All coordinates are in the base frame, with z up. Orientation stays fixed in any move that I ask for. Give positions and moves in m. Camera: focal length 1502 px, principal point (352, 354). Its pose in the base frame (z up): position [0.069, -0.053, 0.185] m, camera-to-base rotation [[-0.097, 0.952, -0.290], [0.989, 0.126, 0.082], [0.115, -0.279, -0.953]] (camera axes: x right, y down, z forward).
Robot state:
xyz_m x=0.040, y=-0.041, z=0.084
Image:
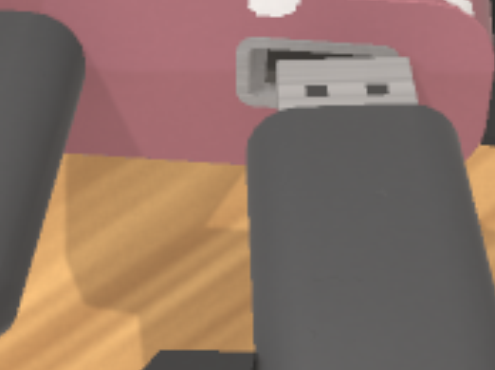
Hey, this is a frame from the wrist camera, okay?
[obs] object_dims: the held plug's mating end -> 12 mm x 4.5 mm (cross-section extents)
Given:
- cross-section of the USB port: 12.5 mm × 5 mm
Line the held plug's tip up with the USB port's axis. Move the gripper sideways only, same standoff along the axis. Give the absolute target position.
x=0.040, y=-0.043, z=0.084
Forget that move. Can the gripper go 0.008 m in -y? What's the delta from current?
x=0.000, y=-0.008, z=0.000
